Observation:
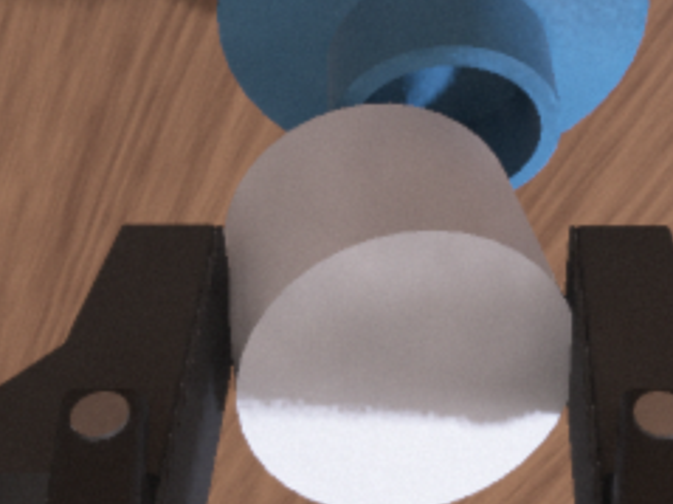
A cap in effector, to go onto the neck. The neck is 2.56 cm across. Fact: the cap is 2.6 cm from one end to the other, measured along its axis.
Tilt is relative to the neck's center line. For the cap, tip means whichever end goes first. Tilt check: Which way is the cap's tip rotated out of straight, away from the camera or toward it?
The tip is rotated 17° away from the camera.
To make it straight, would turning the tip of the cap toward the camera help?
Yes
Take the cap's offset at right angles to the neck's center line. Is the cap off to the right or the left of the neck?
It's off to the left.
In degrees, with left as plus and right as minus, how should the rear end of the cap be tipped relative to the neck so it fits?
+8°
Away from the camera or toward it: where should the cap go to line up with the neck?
Toward it
